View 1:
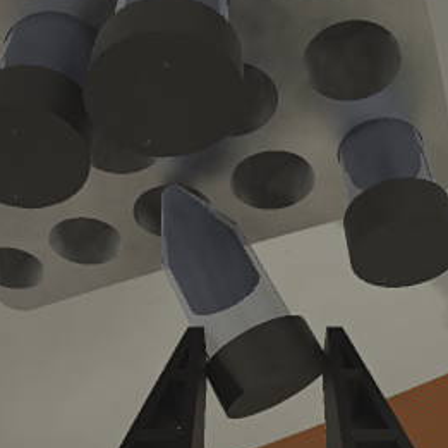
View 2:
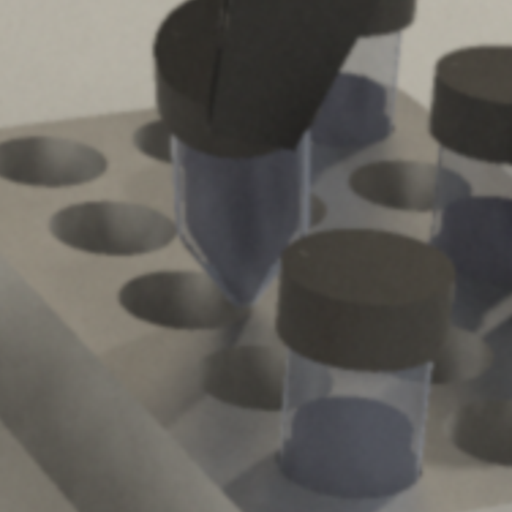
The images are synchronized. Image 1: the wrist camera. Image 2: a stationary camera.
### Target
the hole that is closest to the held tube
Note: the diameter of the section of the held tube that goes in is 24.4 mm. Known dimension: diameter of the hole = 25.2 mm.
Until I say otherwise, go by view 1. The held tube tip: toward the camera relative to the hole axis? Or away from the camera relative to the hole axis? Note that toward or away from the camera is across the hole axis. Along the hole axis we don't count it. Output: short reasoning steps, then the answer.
View 1: tip at (170, 191), hole at (173, 212)
View 2: tip at (244, 295), hole at (185, 299)
Let g be the gap along the axis, d the offset away from view 1's camera, and s the offset to the right in view 1
s ≈ -1.0 mm
In view 1 it looks -6.2 mm out along the axis: 0.75 g + 0.66 d = -6.2
In view 2 it looks 11.0 mm across the axis (right is positive): -1.0 d - 0.03 s = 11.0
Solving: g = 1.4 mm, d = -11.0 mm
=> Toward
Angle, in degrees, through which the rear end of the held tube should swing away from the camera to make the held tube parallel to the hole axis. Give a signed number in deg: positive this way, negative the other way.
-4
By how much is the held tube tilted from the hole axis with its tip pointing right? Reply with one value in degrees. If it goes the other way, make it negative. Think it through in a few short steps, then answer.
Tip at (170, 191)
50 mm back along its center line: (246, 331)
If it were straight, that would be at (165, 339)
The difference has a component of 82.3 px right
At about 3.92 px/mm, that's 82.3 / 3.92 = 21.0 mm
Its rear end leans asin(21.0 / 50) = 25° that way, so its tip points left
=> -25
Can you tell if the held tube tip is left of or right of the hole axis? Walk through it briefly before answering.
Tip at (170, 191), hole at (173, 212)
Gap along the axis ≈ 1.4 mm
Pushed straight in, it lands at (170, 188)
Its miss has a component of 3.3 px left
Scale that way ≈ 3.27 px/mm
Offset = 3.3 / 3.27 = 1.0 mm
=> Left
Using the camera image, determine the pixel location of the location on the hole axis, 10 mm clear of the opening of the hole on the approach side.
(172, 237)
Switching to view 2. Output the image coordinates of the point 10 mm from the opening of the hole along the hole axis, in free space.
(188, 251)
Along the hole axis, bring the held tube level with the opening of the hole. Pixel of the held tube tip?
(243, 302)
